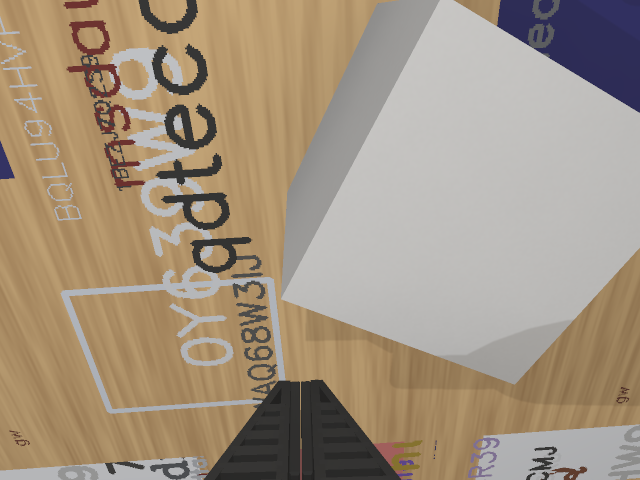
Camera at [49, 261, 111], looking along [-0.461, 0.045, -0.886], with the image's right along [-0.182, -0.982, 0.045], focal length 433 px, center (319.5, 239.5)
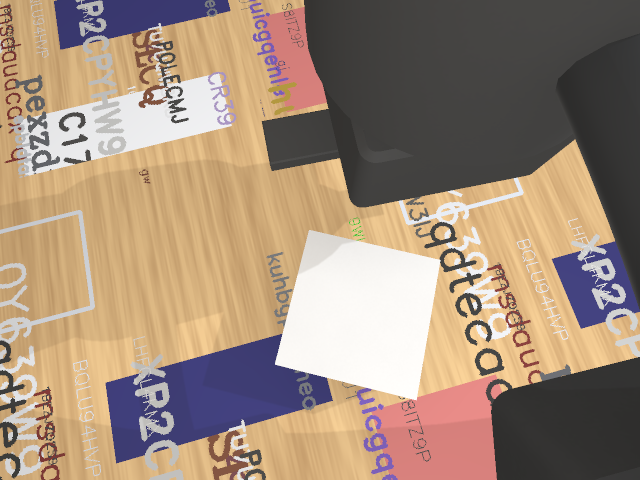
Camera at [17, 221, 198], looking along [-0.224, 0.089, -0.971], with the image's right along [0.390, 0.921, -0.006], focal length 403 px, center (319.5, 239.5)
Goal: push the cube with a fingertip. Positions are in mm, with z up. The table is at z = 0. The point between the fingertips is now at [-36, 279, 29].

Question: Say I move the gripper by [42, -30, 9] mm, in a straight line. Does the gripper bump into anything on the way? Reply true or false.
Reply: true
